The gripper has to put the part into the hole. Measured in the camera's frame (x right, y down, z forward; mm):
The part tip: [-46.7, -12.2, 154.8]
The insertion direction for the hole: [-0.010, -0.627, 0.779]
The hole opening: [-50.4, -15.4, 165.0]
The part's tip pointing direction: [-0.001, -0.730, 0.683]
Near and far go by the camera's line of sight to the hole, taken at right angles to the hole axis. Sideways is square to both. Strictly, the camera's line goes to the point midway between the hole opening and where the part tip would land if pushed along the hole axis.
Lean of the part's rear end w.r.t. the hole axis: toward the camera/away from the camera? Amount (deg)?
away, 7°
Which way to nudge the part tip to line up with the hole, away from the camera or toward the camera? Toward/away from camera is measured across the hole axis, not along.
away
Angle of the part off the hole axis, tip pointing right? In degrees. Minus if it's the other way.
-3
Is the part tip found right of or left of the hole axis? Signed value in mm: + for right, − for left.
1
